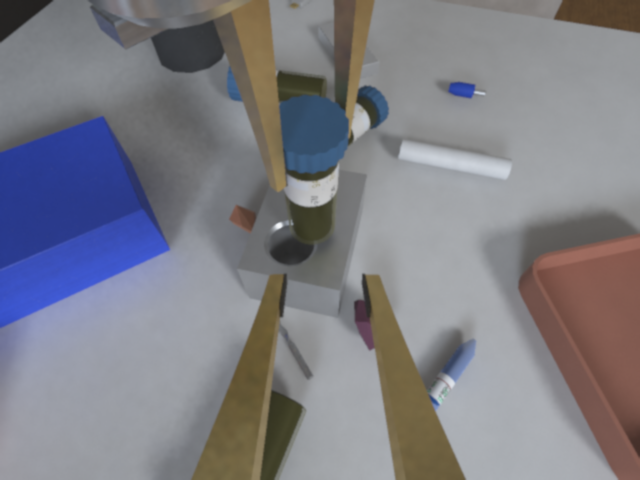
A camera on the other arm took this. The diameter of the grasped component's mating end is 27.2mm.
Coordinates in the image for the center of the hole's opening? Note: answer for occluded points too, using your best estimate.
(290, 242)
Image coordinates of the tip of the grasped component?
(312, 225)
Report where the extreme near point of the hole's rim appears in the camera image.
(292, 263)
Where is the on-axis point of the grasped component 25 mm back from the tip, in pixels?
(311, 201)
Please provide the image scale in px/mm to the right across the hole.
1.7
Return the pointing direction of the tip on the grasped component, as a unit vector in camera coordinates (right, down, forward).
[0.00, 0.48, 0.88]
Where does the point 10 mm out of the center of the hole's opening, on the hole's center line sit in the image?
(289, 233)
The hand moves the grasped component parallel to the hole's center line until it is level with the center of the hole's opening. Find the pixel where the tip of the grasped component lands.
(312, 230)
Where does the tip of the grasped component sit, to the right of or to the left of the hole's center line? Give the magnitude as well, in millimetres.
13.6 mm right
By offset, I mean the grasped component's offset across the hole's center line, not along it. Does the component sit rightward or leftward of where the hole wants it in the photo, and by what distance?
Rightward, 13.6 mm
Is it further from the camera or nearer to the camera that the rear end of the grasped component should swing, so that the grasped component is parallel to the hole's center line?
further
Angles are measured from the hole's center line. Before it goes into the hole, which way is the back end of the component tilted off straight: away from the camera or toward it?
The back end is tilted 3° toward the camera.
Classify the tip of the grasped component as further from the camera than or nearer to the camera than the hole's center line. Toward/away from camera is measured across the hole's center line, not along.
further
